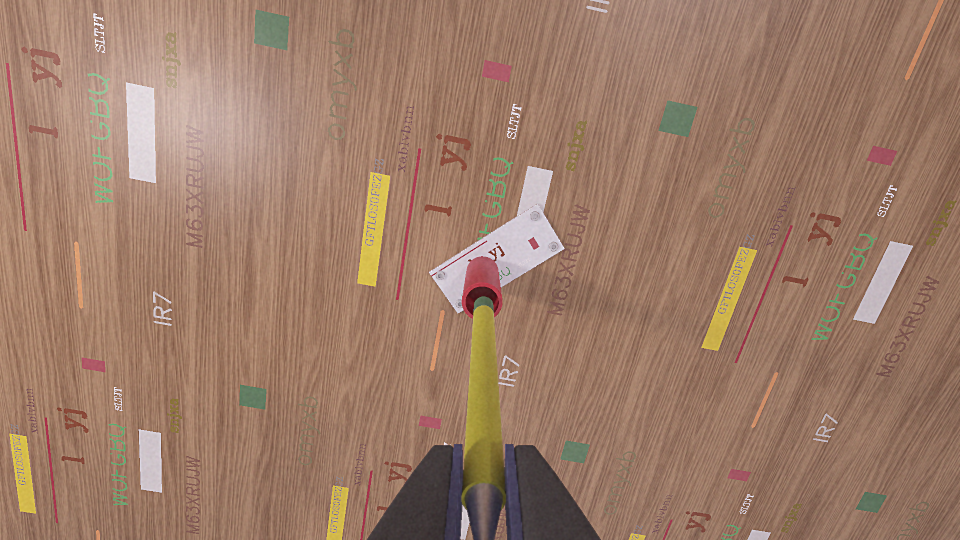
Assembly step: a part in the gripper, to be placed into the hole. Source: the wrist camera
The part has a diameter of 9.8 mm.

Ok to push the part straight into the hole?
Yes. It's lined up and straight, so slide it straight in.
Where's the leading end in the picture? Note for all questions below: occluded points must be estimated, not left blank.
(483, 305)
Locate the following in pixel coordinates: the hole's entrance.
(482, 302)
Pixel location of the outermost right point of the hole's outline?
(498, 302)
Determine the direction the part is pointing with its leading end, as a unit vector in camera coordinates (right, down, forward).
[0.00, -0.27, 0.96]
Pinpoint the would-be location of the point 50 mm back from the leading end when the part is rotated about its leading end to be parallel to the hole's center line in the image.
(483, 349)
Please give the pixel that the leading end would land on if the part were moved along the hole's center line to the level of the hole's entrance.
(483, 302)
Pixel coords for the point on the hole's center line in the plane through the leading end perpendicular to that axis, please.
(482, 304)
